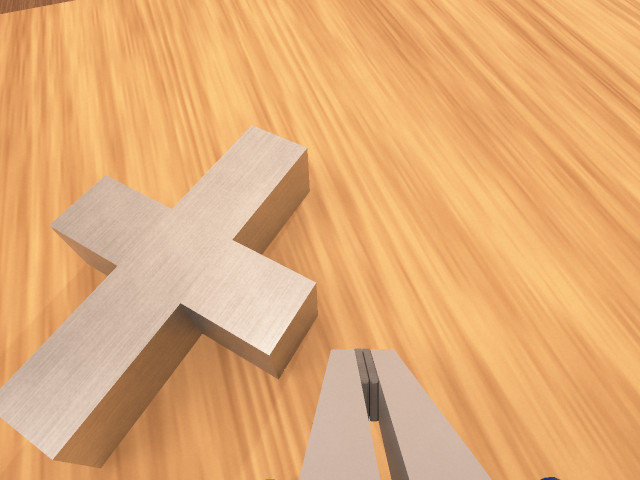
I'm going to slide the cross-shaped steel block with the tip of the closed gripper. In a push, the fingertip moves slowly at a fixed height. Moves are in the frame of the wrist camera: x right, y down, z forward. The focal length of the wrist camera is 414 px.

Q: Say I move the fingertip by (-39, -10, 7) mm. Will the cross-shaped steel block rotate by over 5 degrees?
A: Yes.
